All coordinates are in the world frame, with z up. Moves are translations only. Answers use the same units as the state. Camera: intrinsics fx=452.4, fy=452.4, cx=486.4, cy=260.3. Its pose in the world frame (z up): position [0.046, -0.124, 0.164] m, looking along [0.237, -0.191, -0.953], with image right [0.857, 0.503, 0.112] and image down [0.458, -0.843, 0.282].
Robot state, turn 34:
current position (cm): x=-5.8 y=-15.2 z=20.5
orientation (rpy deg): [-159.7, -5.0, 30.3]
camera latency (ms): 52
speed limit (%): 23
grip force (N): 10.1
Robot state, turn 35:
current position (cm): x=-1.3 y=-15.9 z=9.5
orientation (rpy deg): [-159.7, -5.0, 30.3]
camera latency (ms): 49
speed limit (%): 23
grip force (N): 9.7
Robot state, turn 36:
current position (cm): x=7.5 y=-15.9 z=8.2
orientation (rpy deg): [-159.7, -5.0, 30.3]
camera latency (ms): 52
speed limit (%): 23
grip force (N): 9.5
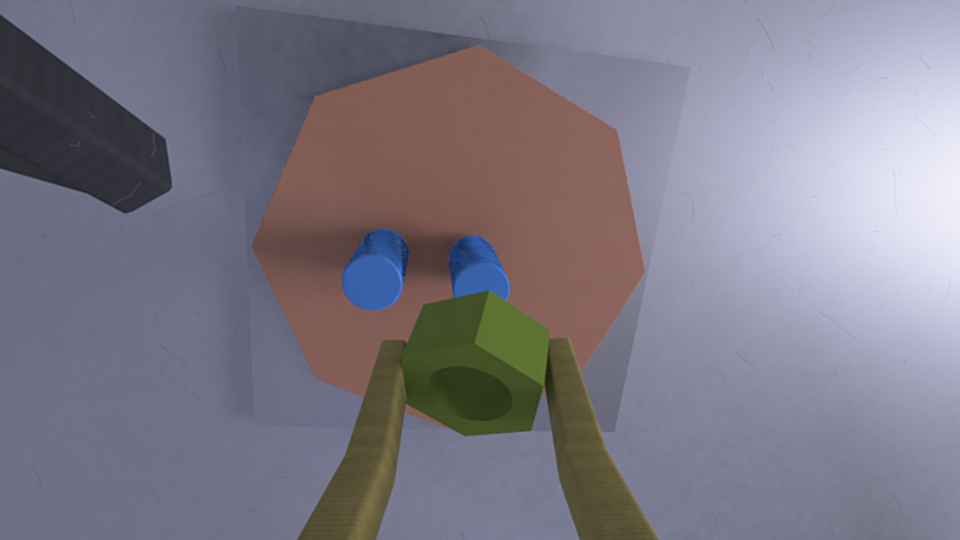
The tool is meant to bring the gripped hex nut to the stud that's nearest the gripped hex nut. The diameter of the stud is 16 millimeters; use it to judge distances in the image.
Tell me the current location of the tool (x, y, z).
x=7.5 y=-15.9 z=8.2
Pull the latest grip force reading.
9.5 N
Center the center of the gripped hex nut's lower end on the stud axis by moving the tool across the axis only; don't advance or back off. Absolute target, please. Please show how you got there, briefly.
Now at x=7.5 y=-15.9 z=8.2
Move by x=0.2 y=0.2 z=0.0
x: 7.5 + 0.2 = 7.7
y: -15.9 + 0.2 = -15.7
z: 8.2 + 0.0 = 8.2
=> x=7.7 y=-15.7 z=8.2
